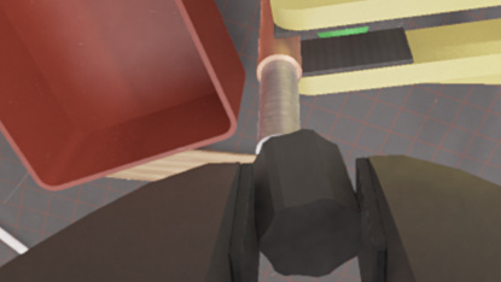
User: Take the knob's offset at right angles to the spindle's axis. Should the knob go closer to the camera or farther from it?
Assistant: Farther
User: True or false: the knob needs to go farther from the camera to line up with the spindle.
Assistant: True
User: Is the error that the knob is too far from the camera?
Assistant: No
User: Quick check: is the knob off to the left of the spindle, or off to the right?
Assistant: It's off to the right.
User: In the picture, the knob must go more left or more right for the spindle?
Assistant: More left
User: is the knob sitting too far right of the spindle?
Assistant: yes
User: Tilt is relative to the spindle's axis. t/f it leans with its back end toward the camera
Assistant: true
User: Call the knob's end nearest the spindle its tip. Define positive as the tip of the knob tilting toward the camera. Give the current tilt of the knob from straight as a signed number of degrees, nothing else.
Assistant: -3
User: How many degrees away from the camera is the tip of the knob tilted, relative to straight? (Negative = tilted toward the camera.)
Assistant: 3°
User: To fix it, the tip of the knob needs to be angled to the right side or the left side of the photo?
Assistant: It needs to be angled to the right side.
